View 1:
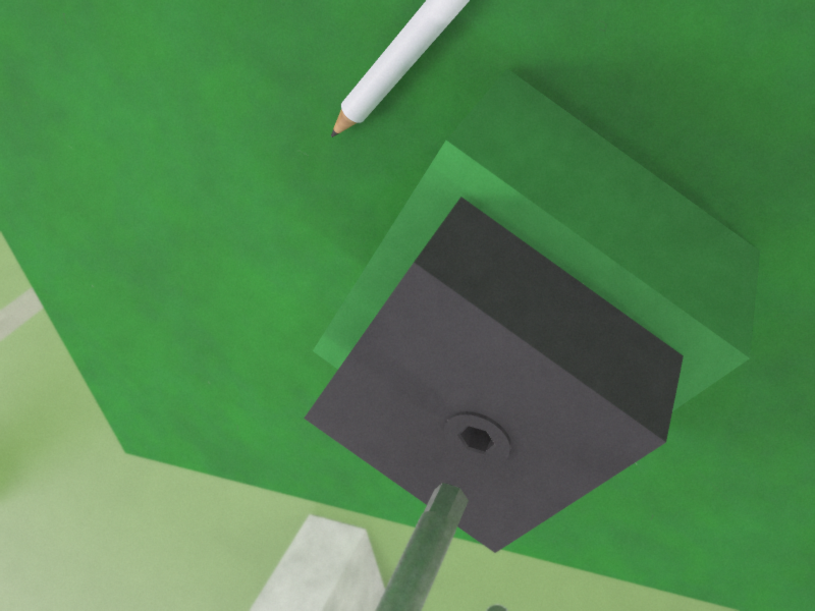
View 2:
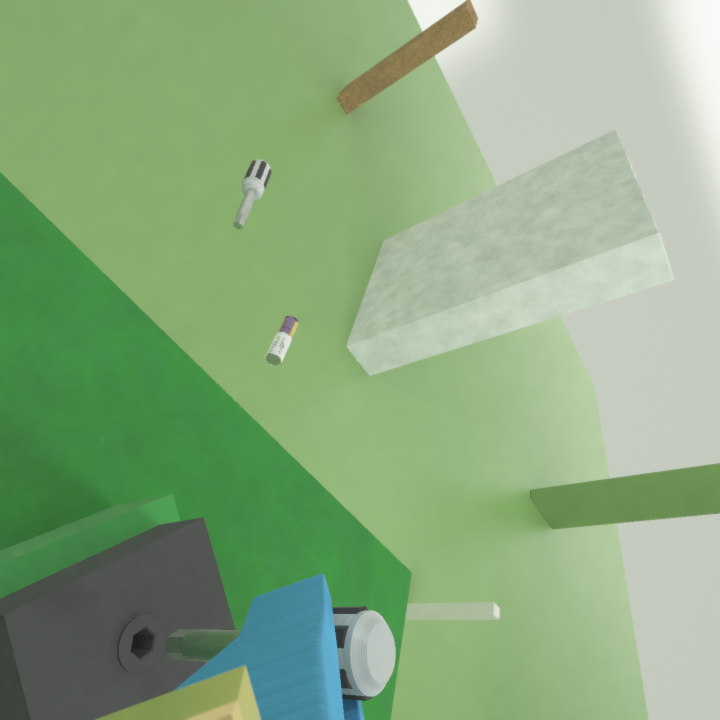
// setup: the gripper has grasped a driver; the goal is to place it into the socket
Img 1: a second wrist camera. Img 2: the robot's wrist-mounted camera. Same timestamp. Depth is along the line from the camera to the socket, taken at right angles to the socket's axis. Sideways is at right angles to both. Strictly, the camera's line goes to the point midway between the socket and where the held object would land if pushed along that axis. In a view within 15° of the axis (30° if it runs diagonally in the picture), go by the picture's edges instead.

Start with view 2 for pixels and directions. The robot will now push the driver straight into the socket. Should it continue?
Yes. It's lined up and straight, so slide it straight in.
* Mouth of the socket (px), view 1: (476, 440)
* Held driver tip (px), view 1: (452, 493)
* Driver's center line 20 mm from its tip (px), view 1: (422, 557)
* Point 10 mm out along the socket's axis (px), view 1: (464, 466)
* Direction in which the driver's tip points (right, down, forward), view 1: [0.40, -0.58, 0.71]
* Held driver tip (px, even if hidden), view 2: (174, 644)
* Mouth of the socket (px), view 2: (143, 643)
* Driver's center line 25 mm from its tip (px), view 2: (221, 646)
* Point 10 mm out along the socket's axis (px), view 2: (159, 643)
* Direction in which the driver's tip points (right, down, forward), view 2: [-0.80, 0.28, 0.53]
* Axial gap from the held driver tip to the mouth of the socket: 19.3 mm
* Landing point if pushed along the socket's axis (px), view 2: (143, 643)
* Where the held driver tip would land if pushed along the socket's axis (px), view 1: (476, 440)
